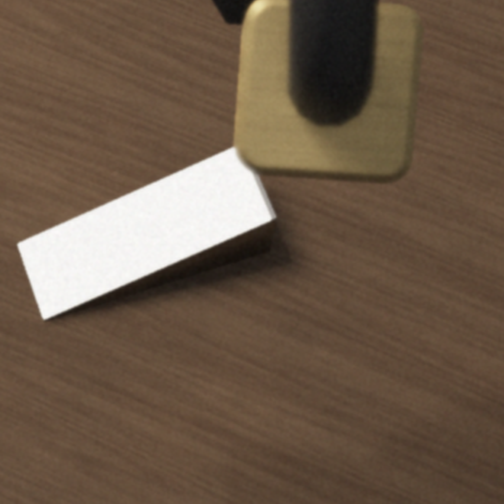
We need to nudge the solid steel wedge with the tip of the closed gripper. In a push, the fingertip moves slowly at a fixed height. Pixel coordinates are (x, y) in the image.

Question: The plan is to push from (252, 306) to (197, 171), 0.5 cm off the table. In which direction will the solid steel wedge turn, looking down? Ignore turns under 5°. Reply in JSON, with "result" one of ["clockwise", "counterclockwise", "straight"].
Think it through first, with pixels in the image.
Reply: In the image, it goes mostly up.
The center of mass is at (174, 229).
The push's line passes right of the center of mass.
Pushing up, right of the center of mass, turns it counterclockwise.
Answer: {"result": "counterclockwise"}
